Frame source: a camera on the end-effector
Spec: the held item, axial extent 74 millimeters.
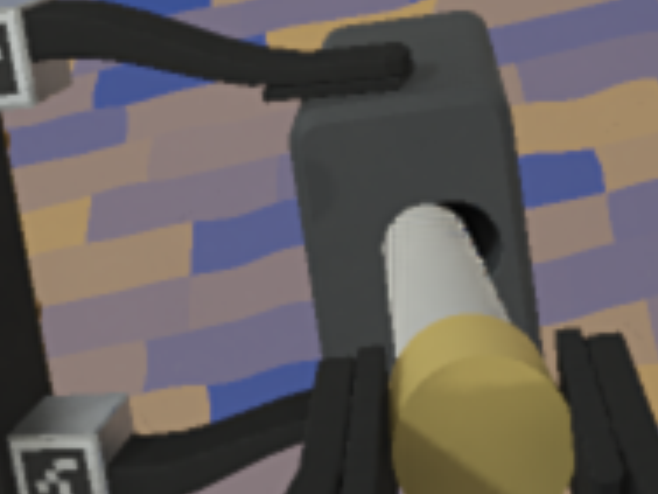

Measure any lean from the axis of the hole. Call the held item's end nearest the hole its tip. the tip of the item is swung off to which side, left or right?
left

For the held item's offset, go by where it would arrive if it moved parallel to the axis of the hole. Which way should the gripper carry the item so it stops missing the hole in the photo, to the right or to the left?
It should carry it to the right.

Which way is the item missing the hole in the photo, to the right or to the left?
It's missing it to the left.

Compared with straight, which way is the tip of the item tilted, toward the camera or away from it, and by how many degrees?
Away from the camera, 9°

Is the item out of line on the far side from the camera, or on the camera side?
On the camera side, 11.1 mm.

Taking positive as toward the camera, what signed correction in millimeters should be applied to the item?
-11.1 mm
